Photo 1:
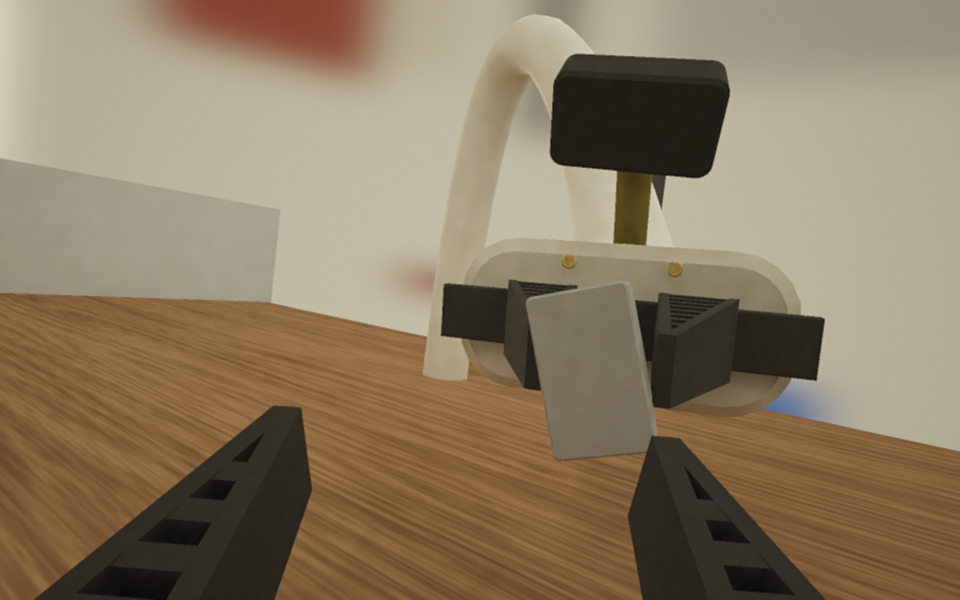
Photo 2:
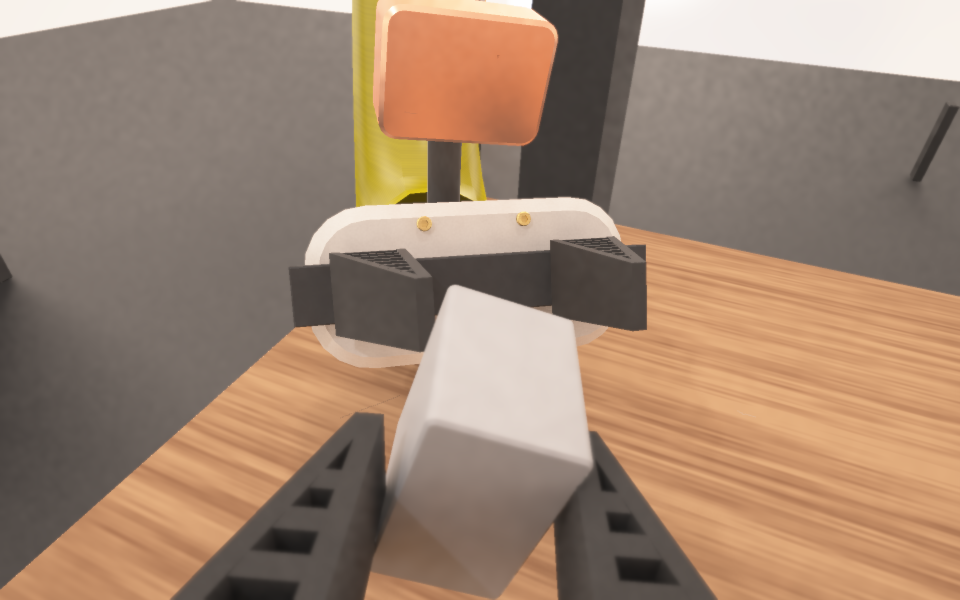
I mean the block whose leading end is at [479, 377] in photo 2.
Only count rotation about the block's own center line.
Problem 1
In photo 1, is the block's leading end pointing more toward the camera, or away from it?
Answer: Toward
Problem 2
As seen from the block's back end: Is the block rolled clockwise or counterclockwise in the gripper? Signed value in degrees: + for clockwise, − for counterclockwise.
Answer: 15
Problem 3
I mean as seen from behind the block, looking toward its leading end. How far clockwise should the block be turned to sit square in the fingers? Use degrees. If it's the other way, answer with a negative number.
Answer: -15
